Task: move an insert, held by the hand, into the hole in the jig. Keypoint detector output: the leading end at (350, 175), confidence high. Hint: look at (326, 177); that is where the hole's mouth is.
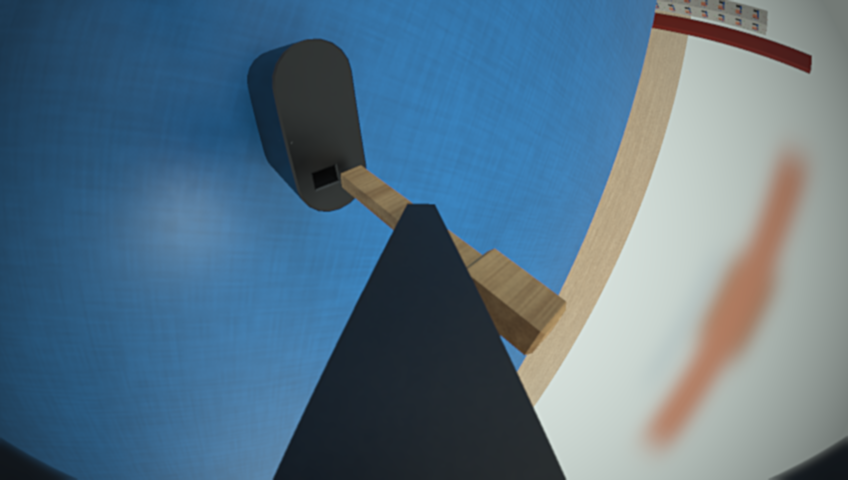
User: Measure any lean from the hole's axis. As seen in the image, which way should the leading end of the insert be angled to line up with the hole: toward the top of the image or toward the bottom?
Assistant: bottom
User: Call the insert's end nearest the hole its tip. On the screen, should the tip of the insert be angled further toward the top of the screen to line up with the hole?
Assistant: No
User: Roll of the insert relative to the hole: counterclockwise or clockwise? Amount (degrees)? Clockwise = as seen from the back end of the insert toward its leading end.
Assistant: 0°
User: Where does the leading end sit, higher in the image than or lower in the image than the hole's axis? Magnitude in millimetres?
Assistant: 0.5 mm higher
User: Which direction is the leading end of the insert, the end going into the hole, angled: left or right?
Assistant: left
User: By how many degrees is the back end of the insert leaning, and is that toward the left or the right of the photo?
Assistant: 7°, toward the right.
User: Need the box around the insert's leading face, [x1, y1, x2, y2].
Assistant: [340, 164, 361, 186]
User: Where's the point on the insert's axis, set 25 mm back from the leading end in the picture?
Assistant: (406, 219)
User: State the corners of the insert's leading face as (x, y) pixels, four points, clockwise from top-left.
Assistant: (340, 173), (360, 164), (361, 177), (341, 186)
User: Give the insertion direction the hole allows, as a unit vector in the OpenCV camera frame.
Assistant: [-0.60, -0.41, 0.68]
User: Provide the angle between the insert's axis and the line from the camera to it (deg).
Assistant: 44
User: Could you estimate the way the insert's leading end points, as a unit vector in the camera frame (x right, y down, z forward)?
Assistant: [-0.68, -0.54, 0.49]
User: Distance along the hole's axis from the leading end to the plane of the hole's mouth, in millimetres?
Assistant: 5.0 mm
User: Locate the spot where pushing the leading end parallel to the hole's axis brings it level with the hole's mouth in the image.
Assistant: (343, 171)
